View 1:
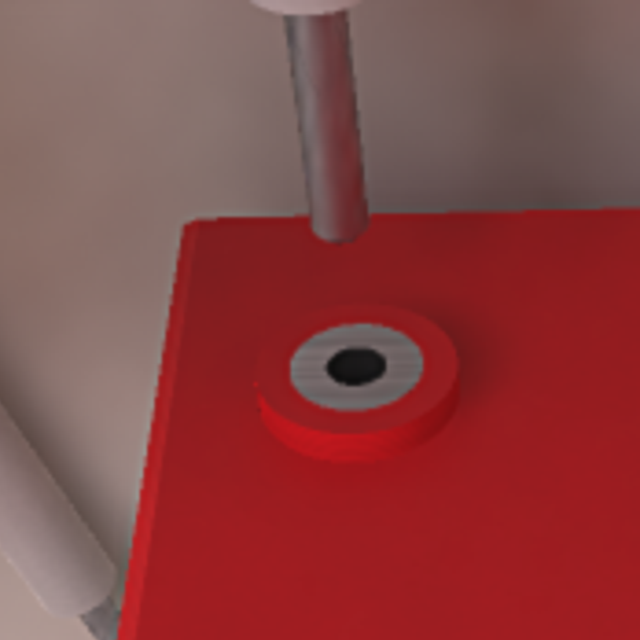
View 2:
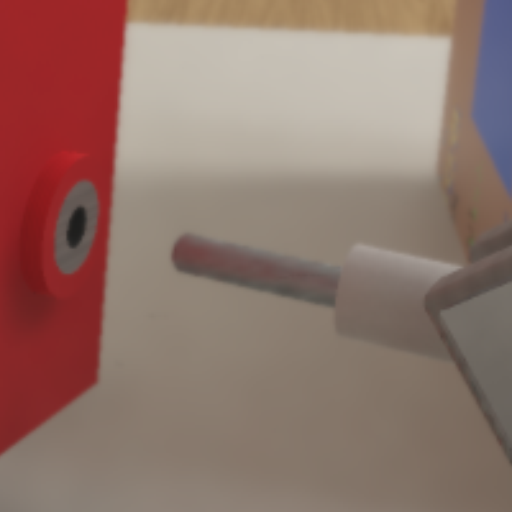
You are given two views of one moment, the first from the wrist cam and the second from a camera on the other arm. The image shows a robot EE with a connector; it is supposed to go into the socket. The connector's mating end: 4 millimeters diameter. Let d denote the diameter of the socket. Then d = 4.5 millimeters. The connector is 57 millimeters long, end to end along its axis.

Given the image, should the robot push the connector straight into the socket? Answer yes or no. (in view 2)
Yes. It's lined up and straight, so guide it straight in.
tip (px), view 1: (341, 231)
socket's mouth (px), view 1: (356, 366)
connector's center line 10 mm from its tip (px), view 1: (325, 97)
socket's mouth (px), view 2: (76, 227)
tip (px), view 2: (177, 251)
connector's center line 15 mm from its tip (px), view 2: (319, 283)
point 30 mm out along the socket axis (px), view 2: (354, 291)
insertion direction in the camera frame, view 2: [-0.89, -0.14, 0.44]
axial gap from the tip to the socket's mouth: 11.5 mm
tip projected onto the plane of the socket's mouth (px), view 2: (76, 227)
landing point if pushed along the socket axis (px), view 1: (356, 366)
